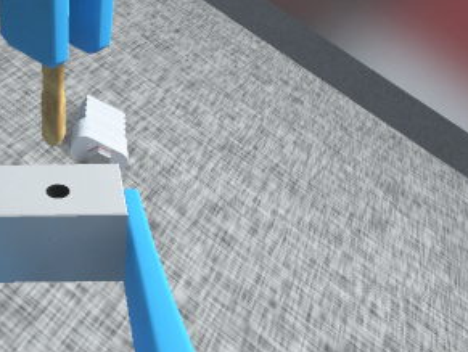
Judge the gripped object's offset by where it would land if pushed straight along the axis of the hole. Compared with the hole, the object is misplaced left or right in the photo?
Left
